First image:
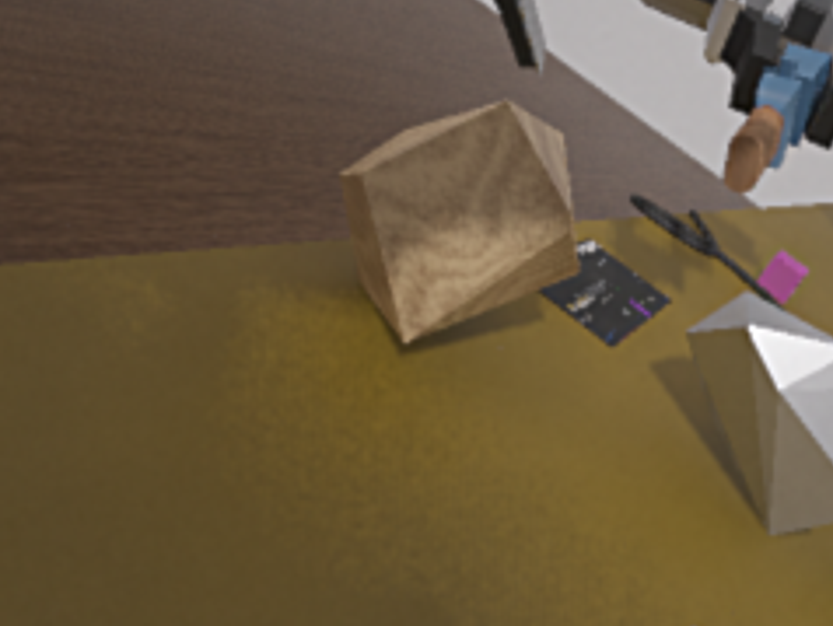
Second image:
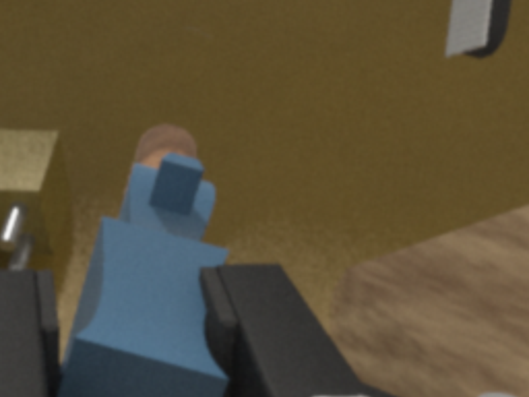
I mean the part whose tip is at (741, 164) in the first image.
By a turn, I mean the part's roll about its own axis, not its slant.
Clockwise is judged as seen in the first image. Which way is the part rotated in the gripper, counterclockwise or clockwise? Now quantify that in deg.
13° counterclockwise
